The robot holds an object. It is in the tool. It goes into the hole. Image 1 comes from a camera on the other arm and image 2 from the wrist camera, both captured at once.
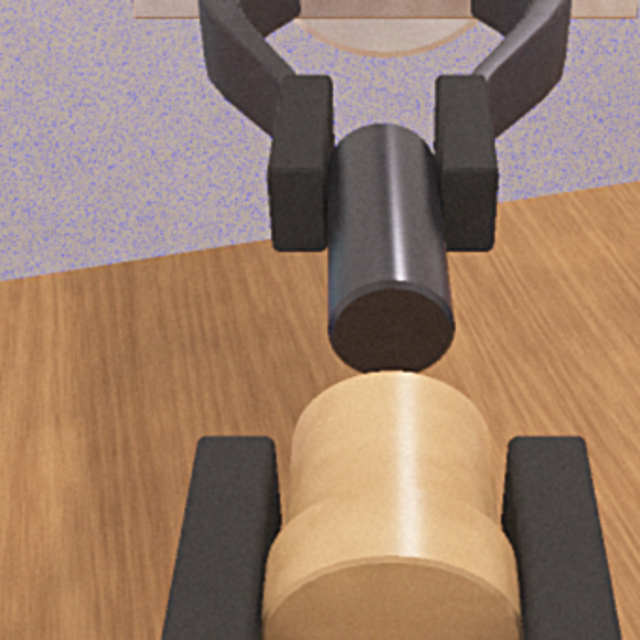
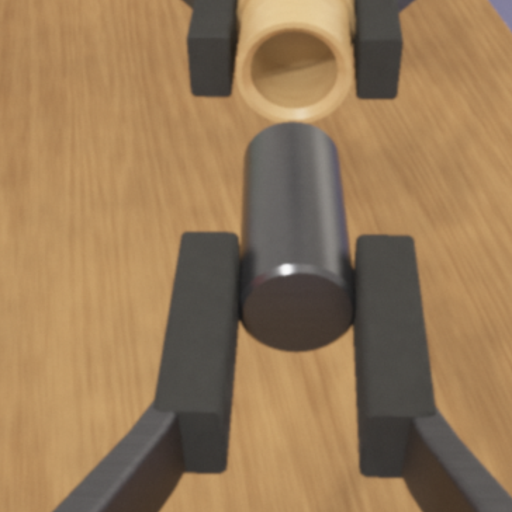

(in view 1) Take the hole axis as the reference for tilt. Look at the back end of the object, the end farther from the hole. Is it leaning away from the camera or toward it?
Toward it
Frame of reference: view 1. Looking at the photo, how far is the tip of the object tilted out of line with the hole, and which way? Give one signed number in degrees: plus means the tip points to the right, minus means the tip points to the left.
2.3°
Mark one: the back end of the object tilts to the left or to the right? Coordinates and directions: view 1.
left
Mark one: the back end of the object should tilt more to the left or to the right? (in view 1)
right
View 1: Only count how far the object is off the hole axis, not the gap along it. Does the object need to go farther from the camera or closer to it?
Closer to the camera, by 2 mm.
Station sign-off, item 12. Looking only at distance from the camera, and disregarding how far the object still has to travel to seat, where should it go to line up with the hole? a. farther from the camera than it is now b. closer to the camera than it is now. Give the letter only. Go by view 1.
b
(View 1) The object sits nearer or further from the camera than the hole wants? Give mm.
Further, 2 mm.
